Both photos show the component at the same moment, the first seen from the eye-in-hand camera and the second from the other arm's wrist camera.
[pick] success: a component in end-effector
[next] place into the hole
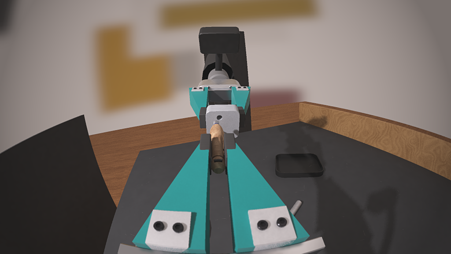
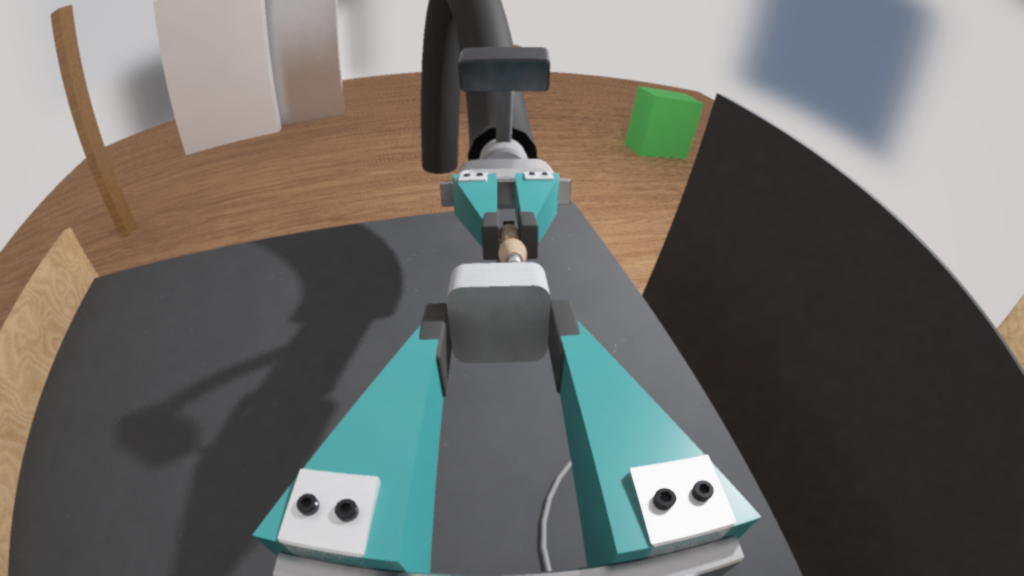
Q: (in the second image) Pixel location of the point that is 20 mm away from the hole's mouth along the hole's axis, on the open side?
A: (505, 256)
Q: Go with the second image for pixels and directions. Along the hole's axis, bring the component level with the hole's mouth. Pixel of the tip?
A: (516, 279)
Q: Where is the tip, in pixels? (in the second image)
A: (514, 265)
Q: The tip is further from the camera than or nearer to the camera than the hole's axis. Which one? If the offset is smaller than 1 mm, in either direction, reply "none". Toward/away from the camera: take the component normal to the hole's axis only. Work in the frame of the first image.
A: none
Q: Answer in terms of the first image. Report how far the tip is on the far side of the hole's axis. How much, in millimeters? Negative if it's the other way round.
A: 0
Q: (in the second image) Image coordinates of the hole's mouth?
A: (507, 280)
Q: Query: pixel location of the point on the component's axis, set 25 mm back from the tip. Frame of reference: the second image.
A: (511, 247)
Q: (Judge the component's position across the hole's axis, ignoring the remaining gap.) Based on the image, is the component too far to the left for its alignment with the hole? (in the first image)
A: Yes
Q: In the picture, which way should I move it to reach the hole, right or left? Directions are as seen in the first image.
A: right
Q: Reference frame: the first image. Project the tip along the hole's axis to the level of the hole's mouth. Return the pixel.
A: (216, 117)
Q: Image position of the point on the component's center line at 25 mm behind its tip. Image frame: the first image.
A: (217, 140)
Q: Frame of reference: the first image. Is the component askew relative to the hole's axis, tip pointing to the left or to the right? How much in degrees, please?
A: left, 0.8 deg
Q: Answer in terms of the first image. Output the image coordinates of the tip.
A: (216, 122)
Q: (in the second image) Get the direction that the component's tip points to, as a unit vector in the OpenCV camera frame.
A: [0.05, 0.38, -0.92]
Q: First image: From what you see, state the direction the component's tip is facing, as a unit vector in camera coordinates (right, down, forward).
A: [-0.07, -0.61, 0.79]
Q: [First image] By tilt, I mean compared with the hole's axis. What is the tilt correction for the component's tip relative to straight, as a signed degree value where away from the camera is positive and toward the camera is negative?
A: +8.3°
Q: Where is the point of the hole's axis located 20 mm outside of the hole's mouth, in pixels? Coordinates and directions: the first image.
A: (220, 127)
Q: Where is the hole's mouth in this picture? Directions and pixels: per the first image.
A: (219, 117)
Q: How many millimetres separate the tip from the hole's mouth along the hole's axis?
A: 11 mm
